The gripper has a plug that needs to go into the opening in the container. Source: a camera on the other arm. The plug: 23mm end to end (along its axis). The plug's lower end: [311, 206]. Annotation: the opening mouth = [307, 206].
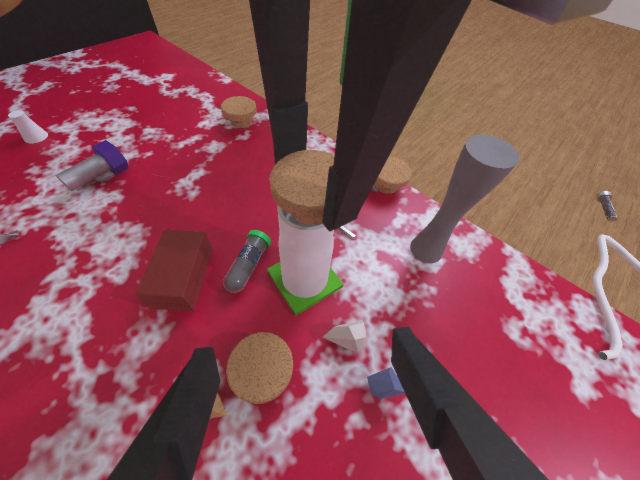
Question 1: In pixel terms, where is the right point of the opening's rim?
[333, 207]
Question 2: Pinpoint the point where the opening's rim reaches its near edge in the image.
[306, 226]
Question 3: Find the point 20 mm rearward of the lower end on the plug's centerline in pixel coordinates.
[311, 180]
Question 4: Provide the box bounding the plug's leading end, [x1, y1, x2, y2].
[289, 190, 333, 224]
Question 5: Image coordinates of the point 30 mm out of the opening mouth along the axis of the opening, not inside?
[308, 166]
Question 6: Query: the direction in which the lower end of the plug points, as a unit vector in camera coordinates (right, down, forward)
[-0.04, 0.56, 0.83]
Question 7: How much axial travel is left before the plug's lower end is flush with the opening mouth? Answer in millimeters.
4.4 mm
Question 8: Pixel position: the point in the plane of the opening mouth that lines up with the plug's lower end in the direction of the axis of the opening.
[311, 211]
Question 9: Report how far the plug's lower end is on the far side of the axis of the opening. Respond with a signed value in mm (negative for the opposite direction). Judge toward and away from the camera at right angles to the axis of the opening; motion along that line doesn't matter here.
-3.9
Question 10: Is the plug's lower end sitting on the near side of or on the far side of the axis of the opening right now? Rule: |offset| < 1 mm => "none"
near side
